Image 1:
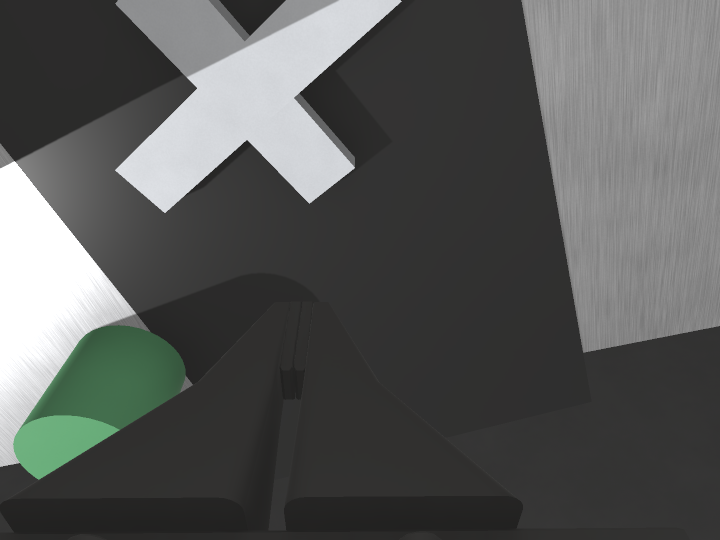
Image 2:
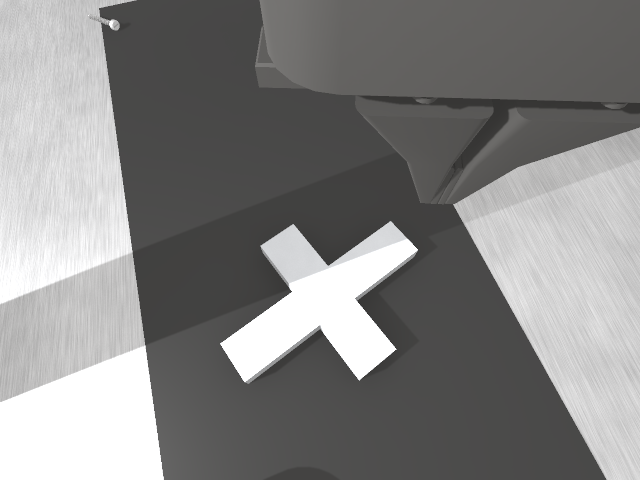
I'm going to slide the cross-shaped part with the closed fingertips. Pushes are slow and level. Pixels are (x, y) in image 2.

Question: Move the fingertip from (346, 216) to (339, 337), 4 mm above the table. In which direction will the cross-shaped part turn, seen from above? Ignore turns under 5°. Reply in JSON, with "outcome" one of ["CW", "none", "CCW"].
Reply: {"outcome": "CW"}
